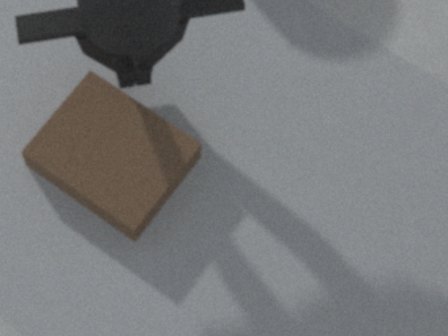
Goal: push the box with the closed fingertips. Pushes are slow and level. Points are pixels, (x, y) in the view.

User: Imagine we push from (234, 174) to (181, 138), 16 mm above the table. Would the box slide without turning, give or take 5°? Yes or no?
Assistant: No
